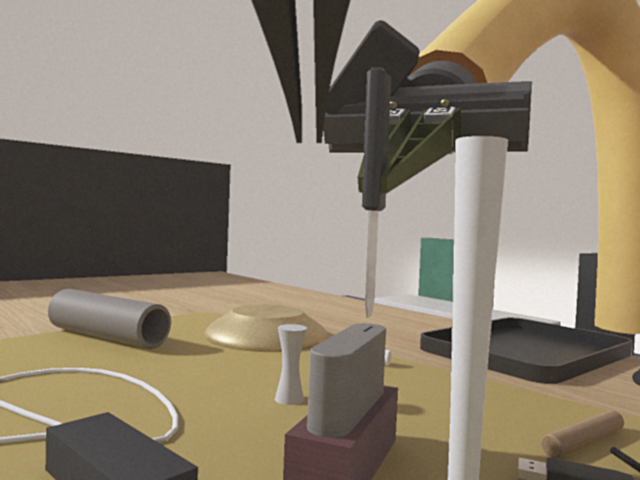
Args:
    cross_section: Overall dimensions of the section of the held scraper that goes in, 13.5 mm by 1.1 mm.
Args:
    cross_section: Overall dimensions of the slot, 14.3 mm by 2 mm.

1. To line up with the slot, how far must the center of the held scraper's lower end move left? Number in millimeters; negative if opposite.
+0.2
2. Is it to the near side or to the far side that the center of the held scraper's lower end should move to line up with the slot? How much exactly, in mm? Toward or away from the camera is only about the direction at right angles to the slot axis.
Can't tell exactly from this view: somewhere between 1.0 mm to the far side and 12.0 mm to the far side. A closer look or another angle would help.
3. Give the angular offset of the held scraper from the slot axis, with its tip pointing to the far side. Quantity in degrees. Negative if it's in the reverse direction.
0
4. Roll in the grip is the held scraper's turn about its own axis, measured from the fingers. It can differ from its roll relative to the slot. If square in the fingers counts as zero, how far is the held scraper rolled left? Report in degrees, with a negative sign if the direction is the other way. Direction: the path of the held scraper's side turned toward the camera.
0
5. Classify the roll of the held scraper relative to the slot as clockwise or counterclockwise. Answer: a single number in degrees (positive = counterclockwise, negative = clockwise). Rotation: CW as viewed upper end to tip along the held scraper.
0
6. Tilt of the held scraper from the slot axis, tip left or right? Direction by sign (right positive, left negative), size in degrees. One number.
0
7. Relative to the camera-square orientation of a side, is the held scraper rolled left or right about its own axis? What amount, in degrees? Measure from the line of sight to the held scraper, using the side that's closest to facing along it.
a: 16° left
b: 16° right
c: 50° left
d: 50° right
a
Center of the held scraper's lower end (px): [369, 316]
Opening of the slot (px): [368, 328]
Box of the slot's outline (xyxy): [362, 326, 374, 331]
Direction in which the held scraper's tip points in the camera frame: [-0.04, 1.00, 0.04]
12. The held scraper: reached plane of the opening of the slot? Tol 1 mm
No
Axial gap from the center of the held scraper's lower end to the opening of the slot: 6.6 mm
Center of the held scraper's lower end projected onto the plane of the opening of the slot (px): [368, 330]
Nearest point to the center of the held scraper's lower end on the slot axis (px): [368, 315]
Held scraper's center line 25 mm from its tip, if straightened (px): [371, 266]
